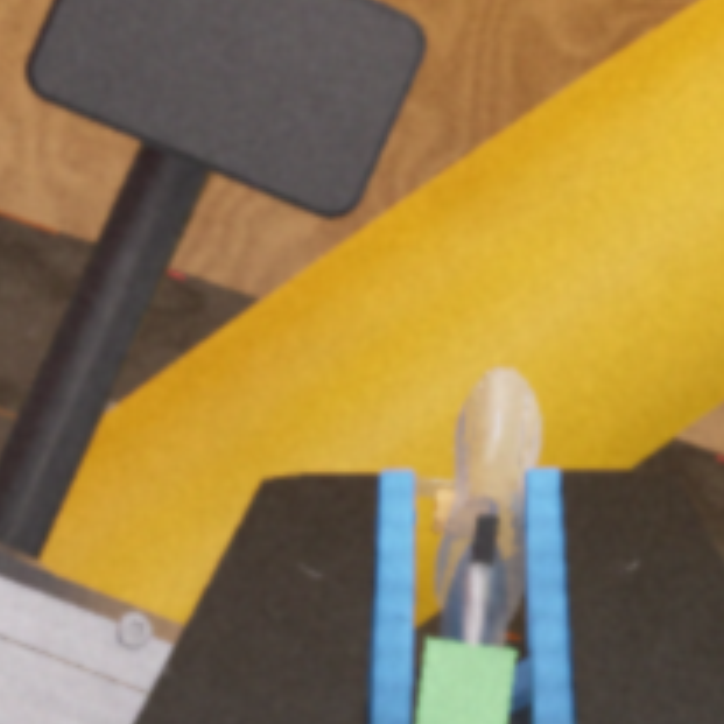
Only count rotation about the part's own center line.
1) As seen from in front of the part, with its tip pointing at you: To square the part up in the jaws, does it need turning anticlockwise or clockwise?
clockwise
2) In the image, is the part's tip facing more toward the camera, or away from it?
away
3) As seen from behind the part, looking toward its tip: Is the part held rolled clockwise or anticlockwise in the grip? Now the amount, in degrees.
6 deg clockwise
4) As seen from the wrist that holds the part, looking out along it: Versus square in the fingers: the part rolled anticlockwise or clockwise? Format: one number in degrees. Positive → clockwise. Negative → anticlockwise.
6
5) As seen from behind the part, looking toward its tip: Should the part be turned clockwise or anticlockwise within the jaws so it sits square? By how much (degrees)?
6 deg anticlockwise
